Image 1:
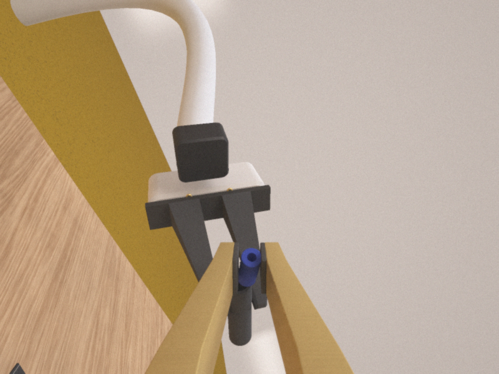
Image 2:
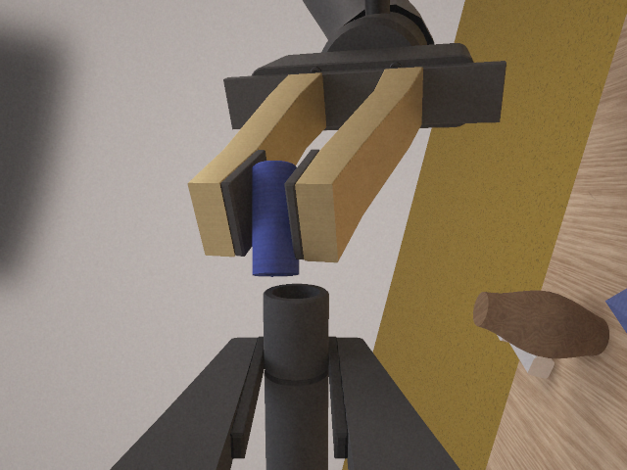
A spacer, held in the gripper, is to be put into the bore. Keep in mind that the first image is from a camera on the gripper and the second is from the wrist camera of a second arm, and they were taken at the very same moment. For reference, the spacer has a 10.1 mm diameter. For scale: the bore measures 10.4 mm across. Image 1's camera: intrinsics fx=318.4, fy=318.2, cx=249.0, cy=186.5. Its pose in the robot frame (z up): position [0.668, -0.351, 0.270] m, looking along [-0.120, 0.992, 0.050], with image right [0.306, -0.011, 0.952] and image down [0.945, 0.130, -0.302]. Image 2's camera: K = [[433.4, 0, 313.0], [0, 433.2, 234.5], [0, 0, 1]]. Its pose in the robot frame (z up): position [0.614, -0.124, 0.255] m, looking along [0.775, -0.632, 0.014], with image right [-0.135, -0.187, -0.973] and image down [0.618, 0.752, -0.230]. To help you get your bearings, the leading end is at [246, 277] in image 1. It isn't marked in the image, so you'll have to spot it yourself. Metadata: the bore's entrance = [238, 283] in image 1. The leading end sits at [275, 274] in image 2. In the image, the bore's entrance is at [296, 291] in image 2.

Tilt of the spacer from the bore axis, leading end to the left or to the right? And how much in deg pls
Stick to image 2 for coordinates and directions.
0°
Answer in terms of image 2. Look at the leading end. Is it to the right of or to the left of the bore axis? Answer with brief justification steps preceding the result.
Leading end at [275, 274], bore at [296, 291]
Gap along the axis ≈ 3.6 mm
Pushed straight in, it lands at [275, 291]
Its miss has a component of 20.0 px to the left
Scale that way ≈ 4.64 px/mm
Offset = 20.0 / 4.64 = 4.3 mm
=> left
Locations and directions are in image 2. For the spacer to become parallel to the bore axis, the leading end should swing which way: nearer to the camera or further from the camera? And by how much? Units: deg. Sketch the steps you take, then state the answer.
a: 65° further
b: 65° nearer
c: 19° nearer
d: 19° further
If it were straight, the spacer would be seen about 76° from end-on
It's seen about 95° from end-on
Its back end leans 95 - 76 = 19° further from the camera, so its leading end points nearer to the camera
=> d
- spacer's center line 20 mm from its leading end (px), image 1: [250, 261]
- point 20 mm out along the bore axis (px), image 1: [238, 256]
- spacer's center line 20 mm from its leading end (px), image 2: [275, 185]
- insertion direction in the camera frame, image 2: [0.00, 0.99, 0.15]
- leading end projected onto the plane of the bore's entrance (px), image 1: [246, 282]
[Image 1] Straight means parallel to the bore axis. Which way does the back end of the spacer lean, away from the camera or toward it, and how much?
Toward the camera, 18 degrees.
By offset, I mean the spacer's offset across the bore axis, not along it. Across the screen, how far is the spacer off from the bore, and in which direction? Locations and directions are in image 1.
4.3 mm to the right
